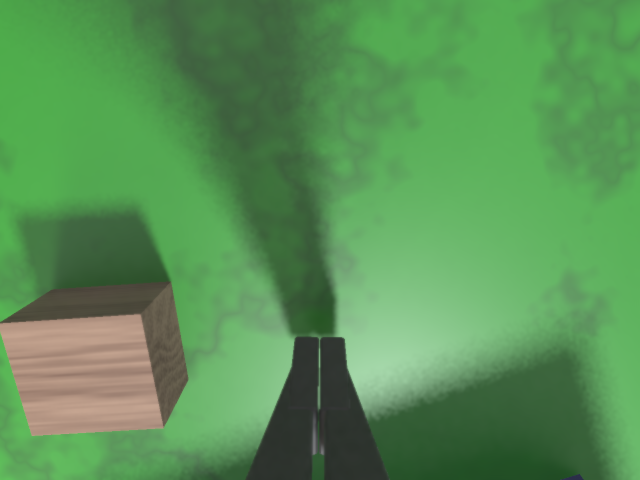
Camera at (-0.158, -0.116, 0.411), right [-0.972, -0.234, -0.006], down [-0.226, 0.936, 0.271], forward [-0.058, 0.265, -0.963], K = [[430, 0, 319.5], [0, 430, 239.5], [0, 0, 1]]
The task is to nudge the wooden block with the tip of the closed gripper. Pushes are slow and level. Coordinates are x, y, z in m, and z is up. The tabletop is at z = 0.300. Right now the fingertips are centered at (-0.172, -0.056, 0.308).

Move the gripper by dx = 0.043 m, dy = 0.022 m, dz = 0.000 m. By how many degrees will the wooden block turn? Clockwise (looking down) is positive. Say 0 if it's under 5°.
29

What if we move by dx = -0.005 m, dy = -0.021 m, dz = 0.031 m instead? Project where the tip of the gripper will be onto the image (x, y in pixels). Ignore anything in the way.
(369, 353)

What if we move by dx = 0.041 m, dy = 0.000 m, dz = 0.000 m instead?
(169, 323)
